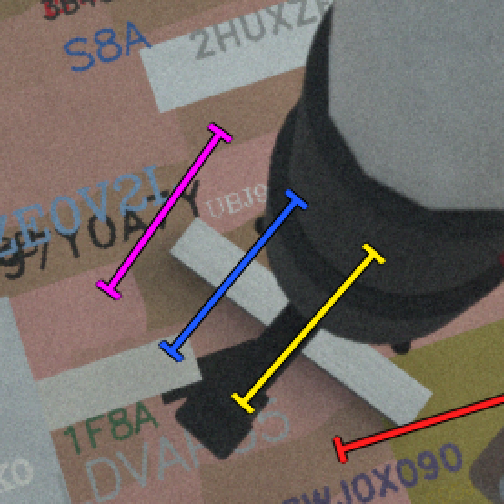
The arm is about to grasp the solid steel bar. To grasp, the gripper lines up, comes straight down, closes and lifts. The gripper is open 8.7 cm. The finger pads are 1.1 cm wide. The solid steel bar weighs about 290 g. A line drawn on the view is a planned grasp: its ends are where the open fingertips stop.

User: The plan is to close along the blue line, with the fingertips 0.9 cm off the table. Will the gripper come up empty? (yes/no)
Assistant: no
